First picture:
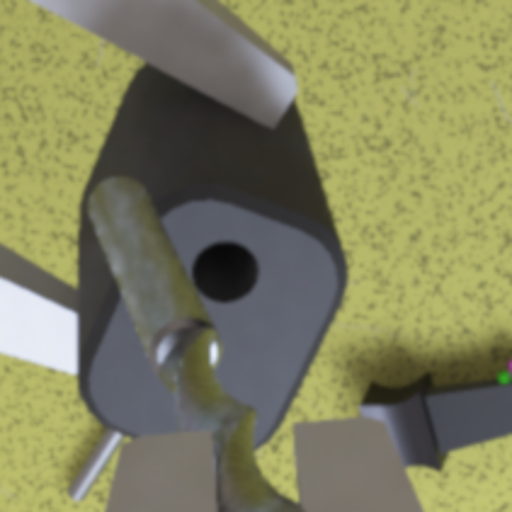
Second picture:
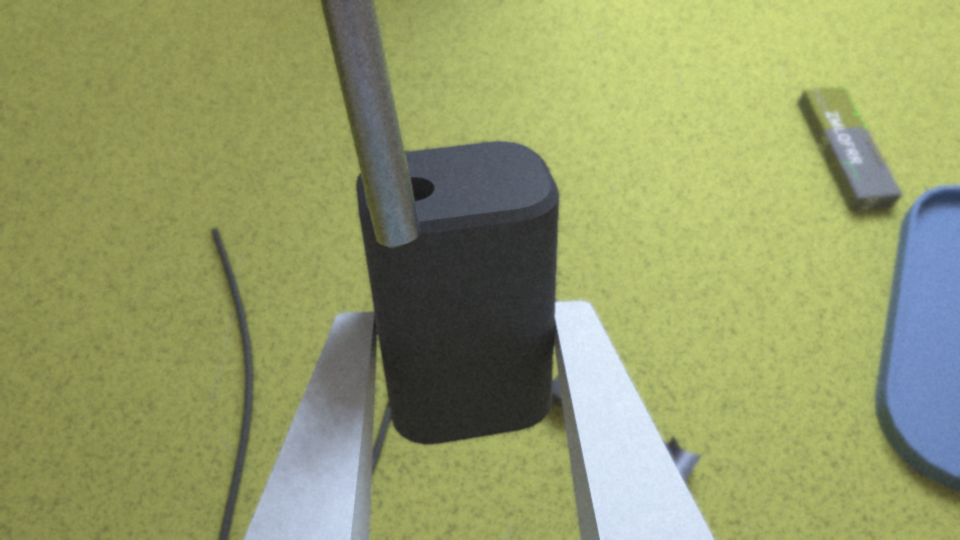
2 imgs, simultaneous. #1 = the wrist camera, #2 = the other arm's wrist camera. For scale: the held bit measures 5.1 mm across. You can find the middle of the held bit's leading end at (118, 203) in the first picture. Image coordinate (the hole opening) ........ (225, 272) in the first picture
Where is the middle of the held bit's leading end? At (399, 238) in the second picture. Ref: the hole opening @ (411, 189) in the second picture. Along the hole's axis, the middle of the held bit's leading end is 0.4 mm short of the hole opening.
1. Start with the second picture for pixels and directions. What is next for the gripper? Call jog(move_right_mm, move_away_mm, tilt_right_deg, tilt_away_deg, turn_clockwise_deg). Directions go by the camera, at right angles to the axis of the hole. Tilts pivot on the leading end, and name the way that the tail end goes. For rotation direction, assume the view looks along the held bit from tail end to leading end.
jog(2.1, 10.8, 5, -7, 0)
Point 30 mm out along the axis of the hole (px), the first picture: (253, 445)
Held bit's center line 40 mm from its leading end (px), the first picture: (217, 420)
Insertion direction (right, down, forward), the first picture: [-0.09, -0.43, 0.90]
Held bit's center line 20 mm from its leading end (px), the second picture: (361, 64)
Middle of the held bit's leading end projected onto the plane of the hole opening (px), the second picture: (399, 241)
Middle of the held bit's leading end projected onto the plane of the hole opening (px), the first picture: (118, 201)
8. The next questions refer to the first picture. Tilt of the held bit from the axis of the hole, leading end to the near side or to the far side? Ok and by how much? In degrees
Far side, 1 degree
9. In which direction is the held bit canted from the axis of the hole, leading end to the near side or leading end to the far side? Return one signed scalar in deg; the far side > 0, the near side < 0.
1
